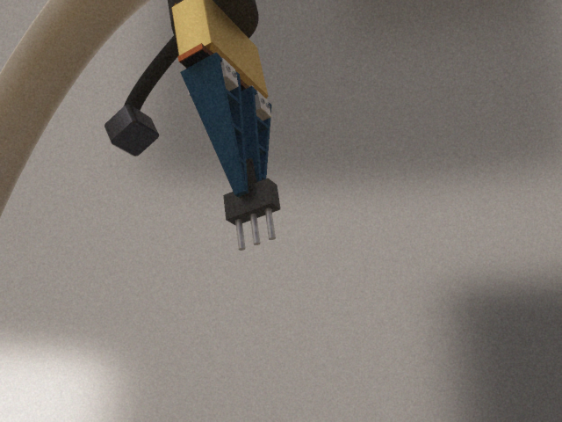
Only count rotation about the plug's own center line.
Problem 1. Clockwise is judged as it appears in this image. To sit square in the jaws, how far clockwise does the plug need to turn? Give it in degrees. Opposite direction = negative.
0
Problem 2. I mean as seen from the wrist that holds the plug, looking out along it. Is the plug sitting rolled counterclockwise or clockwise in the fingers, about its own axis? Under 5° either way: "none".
none
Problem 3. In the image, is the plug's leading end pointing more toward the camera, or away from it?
toward
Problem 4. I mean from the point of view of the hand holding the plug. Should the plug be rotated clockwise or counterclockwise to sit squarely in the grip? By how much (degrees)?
0°
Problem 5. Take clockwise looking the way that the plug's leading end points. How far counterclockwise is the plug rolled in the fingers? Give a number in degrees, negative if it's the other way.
0
